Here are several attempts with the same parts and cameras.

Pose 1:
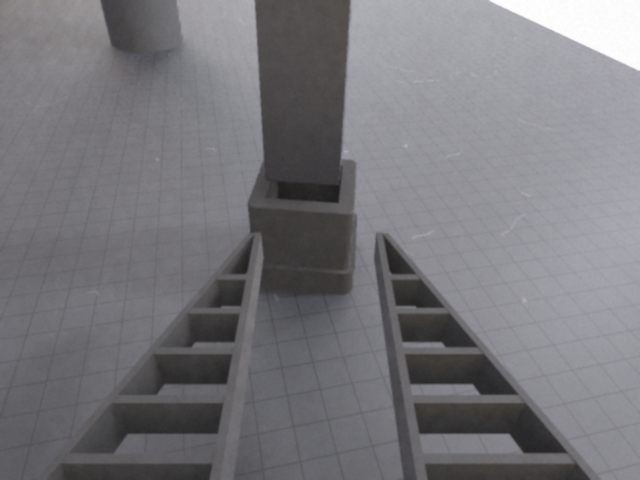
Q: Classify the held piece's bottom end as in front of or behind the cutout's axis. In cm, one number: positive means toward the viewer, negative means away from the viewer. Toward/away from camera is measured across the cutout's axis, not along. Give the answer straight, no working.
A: 0.00
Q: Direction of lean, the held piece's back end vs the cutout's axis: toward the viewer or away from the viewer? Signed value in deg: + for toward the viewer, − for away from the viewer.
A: 0.0
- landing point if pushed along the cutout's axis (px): (305, 181)
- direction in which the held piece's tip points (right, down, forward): [-0.02, 0.77, 0.63]
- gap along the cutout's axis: 0.63 cm

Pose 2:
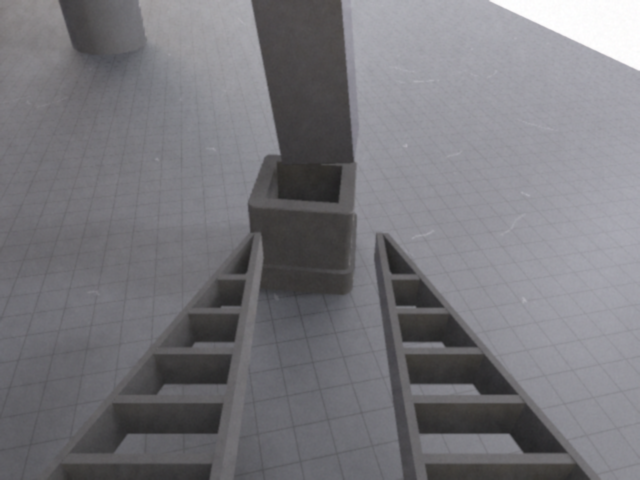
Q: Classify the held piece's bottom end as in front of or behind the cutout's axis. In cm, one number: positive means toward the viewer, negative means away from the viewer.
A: -0.72
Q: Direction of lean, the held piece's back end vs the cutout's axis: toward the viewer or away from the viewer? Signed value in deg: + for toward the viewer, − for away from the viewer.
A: 0.2
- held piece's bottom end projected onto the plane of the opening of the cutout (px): (321, 171)
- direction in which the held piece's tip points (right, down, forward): [0.12, 0.77, 0.63]
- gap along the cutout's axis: 0.99 cm

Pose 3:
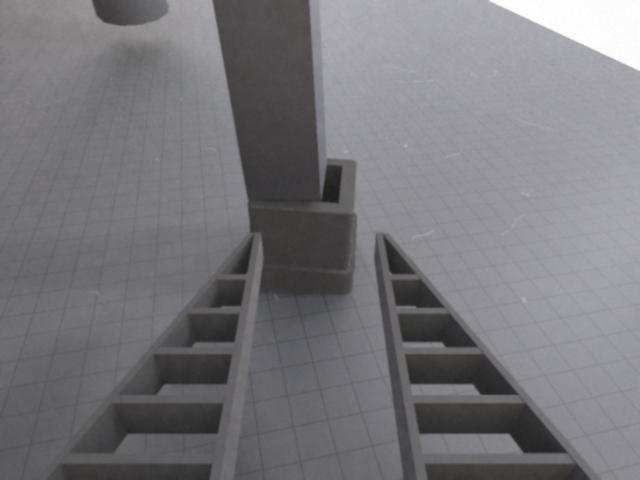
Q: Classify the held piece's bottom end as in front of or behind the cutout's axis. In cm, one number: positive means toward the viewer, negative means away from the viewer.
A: 0.27
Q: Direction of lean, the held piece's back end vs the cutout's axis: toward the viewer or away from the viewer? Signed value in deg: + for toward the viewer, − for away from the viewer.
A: -0.5
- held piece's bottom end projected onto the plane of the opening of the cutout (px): (289, 185)
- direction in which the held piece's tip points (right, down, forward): [0.05, 0.78, 0.63]
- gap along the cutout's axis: 0.11 cm
